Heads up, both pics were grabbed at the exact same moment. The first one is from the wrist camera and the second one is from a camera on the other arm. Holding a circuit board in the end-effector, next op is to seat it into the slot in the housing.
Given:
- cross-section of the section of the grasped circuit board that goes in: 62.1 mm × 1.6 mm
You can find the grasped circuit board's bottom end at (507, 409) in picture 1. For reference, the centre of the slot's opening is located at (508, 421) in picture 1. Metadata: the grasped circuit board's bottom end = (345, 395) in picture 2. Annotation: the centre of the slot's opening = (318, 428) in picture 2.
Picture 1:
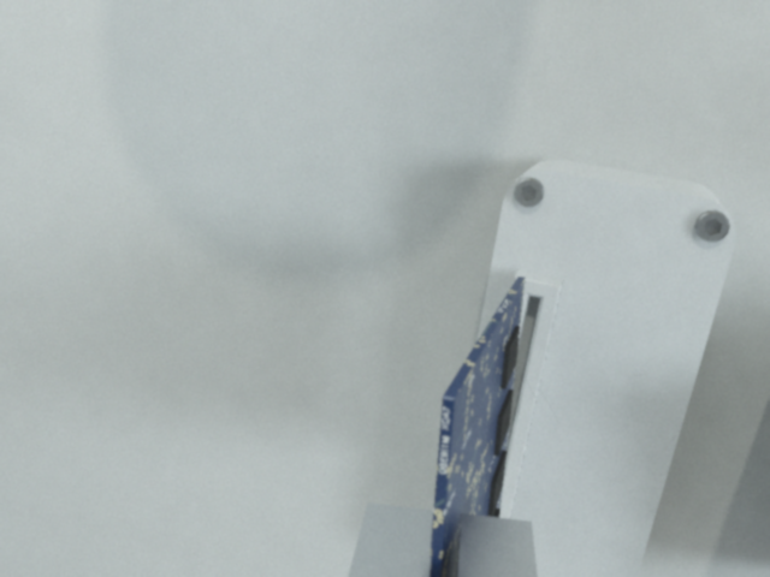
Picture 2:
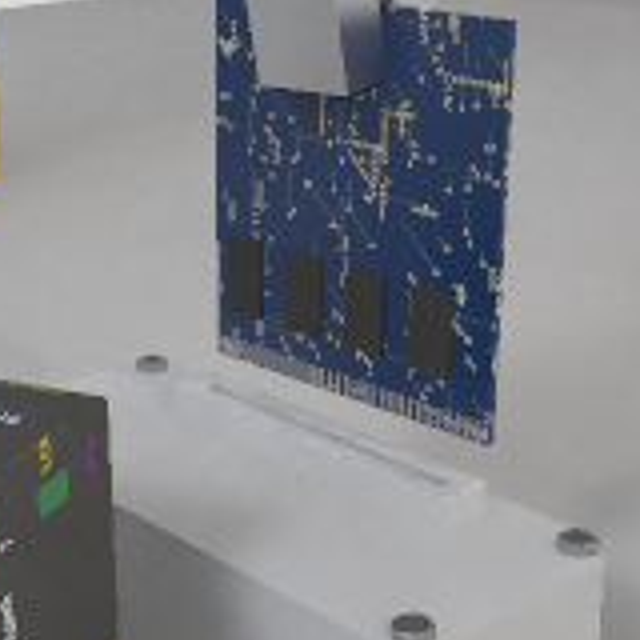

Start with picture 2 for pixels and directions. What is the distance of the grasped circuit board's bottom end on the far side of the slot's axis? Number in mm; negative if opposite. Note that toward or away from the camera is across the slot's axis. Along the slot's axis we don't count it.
-5.0
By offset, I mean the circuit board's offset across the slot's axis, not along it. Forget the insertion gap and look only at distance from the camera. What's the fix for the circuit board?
Move it away from the camera.
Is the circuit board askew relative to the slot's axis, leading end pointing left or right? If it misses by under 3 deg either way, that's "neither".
neither
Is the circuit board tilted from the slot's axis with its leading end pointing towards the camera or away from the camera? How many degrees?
away, 1 deg
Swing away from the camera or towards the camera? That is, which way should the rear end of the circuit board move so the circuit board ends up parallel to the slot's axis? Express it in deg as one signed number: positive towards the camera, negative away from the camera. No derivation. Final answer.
-1
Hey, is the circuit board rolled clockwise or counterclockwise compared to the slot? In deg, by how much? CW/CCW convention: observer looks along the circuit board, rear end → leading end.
counterclockwise, 5 deg
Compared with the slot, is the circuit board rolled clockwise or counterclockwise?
counterclockwise
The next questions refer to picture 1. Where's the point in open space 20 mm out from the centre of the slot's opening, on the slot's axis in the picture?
(493, 461)
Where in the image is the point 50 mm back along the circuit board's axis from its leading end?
(461, 530)
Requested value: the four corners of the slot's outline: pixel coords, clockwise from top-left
(528, 295), (540, 298), (490, 534), (479, 530)
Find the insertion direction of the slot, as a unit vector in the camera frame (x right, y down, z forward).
[0.31, -0.25, 0.92]
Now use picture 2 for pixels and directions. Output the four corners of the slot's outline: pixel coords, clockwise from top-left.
(201, 383), (212, 380), (454, 479), (443, 484)
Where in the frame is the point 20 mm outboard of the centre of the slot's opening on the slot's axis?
(317, 324)
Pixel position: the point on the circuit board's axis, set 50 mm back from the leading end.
(351, 118)
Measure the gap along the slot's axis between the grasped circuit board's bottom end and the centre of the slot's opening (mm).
8.5 mm
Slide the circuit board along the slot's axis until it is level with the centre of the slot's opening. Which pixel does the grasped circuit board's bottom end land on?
(345, 439)
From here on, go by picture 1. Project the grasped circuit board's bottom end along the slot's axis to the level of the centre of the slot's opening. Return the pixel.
(513, 395)
